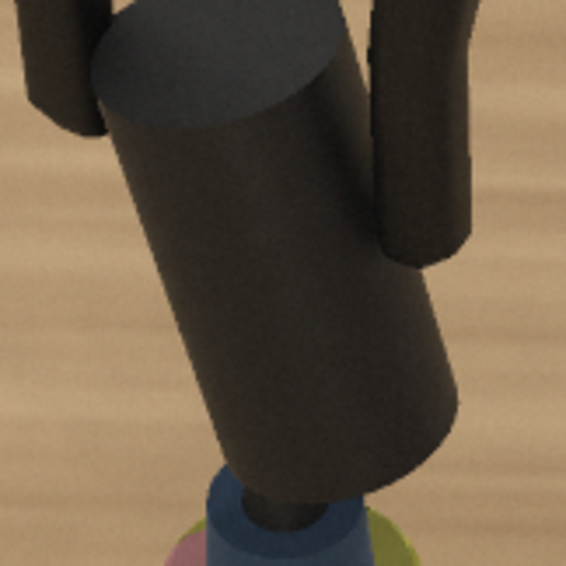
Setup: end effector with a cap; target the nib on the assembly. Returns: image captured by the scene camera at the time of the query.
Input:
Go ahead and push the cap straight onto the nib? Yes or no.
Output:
No. Swing the cap's upper end 11° right and 7° to the near side, pivoting on its bottom. Shift the cap 4.2 mm left. Then push it straight on.
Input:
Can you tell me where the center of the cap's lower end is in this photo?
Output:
(341, 423)
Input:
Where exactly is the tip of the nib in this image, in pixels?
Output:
(281, 442)
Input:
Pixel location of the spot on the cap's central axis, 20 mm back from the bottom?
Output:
(268, 201)
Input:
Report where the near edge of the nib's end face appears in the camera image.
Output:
(282, 461)
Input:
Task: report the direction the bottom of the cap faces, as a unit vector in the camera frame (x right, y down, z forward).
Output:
[0.16, 0.70, 0.70]
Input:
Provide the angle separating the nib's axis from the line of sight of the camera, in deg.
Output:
42
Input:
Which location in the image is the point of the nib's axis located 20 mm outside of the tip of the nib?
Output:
(266, 240)
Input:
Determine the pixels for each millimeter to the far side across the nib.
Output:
10.6
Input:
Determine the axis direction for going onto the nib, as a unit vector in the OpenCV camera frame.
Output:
[-0.05, 0.63, 0.78]
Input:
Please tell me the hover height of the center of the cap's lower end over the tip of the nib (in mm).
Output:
2.1
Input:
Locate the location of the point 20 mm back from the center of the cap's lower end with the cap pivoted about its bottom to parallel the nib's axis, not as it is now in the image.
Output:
(329, 220)
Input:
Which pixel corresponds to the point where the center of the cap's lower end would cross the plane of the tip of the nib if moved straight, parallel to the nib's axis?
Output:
(342, 443)
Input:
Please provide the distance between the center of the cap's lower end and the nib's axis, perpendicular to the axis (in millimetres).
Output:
4.3
